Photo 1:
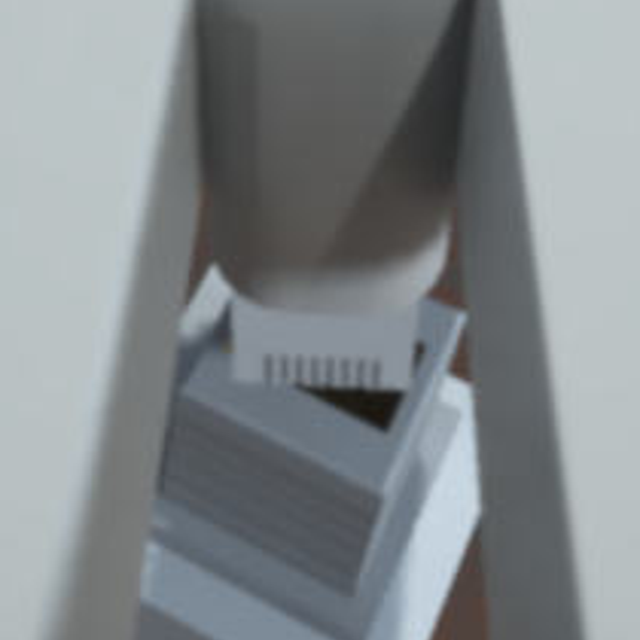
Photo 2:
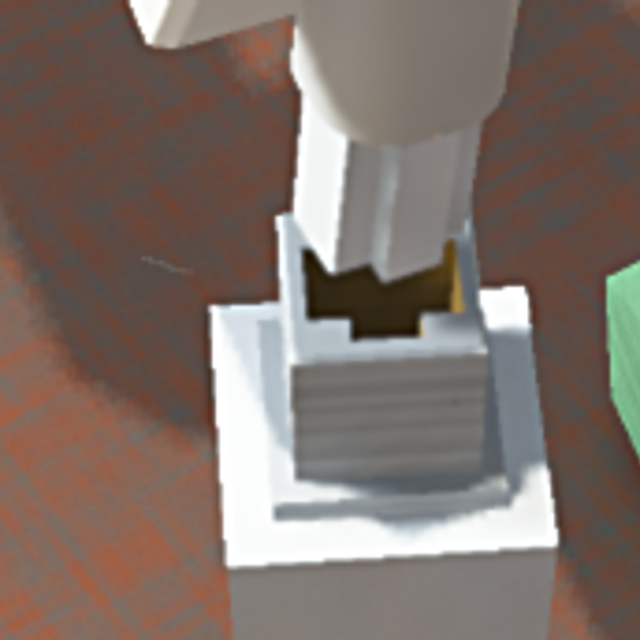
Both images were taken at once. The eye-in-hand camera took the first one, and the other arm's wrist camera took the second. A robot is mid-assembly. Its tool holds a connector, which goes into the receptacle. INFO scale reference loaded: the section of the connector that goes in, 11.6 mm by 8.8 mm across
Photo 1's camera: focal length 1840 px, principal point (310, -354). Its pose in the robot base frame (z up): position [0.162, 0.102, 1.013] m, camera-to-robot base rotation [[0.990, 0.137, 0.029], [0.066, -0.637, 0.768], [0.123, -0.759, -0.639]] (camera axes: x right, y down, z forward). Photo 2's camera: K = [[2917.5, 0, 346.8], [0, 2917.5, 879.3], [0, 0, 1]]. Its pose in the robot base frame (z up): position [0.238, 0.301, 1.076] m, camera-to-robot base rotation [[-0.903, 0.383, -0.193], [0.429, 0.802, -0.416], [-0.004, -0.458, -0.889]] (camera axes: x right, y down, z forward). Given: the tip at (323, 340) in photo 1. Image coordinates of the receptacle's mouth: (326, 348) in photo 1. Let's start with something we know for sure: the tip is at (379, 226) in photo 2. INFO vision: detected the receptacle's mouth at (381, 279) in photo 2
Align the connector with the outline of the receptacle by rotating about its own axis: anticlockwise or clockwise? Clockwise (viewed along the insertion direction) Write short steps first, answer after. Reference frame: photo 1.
Across its tip, its midline runs from (237, 336) to (410, 344)
Matched to the receptacle, that would run from (246, 305) to (403, 375)
So it's rolled about 23° anticlockwise
=> clockwise
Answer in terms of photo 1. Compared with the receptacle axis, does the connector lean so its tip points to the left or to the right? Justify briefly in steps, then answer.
Tip at (323, 340)
30 mm back along its center line: (334, 73)
If it were straight, that would be at (391, 66)
The difference has a component of 53.4 px to the left
At about 17.77 px/mm, that's 53.4 / 17.77 = 3.0 mm
Its tail end leans asin(3.0 / 30) = 6° that way, so its tip points to the right
=> right
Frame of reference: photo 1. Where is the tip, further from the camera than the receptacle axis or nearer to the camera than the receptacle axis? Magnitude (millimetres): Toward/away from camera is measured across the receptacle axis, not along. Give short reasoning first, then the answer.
Photo 1: tip at (323, 340), receptacle at (326, 348)
Photo 2: tip at (379, 226), receptacle at (381, 279)
Let g be the gap along the axis, d the offset away from photo 1's camera, and s the offset to the right in photo 1
s ≈ -0.3 mm
In photo 1 it looks 0.4 mm out along the axis: 0.5 g + 0.87 d = 0.4
In photo 2 it looks 4.1 mm out along the axis: 0.63 g - 0.75 d - 0.22 s = 4.1
Solving: g = 4.1 mm, d = -1.9 mm
=> nearer, 1.9 mm
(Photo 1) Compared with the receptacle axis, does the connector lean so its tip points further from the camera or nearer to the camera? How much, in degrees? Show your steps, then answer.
Tip at (323, 340)
30 mm back along its center line: (334, 73)
If it were straight, that would be at (391, 66)
The difference has a component of 19.8 px nearer to the camera
At about 14.3 px/mm, that's 19.8 / 14.3 = 1.4 mm
Its tail end leans asin(1.4 / 30) = 3° that way, so its tip points further from the camera
=> further, 3°
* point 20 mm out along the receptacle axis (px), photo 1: (367, 183)
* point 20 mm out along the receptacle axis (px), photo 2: (383, 102)
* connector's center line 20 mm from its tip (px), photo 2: (403, 27)
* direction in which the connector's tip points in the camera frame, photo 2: [-0.08, 0.52, 0.85]
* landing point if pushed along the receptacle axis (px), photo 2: (378, 260)
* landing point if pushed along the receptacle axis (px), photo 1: (315, 371)
